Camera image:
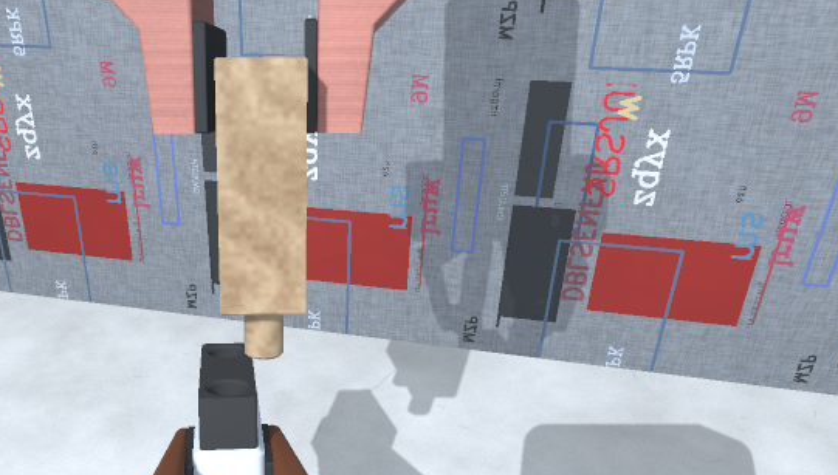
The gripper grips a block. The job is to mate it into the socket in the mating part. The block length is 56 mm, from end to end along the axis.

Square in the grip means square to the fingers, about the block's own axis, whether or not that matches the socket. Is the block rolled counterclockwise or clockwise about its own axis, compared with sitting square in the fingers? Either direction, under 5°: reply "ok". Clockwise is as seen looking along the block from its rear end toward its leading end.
counterclockwise

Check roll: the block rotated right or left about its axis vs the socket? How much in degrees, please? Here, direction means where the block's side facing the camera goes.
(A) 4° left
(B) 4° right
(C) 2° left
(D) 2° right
A

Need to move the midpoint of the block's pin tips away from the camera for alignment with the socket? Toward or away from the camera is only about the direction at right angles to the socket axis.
yes

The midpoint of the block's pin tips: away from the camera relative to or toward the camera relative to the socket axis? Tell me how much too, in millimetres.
13.4 mm toward

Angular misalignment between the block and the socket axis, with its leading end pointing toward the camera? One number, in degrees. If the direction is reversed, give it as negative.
0

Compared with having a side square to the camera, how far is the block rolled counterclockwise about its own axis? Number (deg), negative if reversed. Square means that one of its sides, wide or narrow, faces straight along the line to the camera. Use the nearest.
-1

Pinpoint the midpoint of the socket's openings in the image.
(226, 367)

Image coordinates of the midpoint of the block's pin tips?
(264, 334)

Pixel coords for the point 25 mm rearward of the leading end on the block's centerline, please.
(263, 218)

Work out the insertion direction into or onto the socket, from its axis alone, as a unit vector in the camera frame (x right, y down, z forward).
[0.01, 0.97, 0.25]

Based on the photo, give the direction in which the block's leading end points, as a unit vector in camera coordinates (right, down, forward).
[0.01, 0.97, 0.26]

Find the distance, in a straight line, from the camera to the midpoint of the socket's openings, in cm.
18.3 cm

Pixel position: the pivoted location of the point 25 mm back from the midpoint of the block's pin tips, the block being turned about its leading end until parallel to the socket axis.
(263, 218)

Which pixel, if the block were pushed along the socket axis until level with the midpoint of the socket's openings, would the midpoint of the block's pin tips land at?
(265, 388)
